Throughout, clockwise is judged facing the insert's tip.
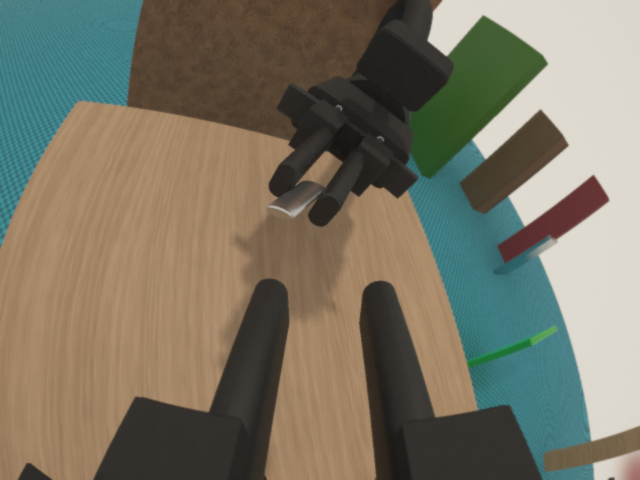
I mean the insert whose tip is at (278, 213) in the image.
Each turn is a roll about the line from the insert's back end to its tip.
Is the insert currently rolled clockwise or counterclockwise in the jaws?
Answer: counterclockwise
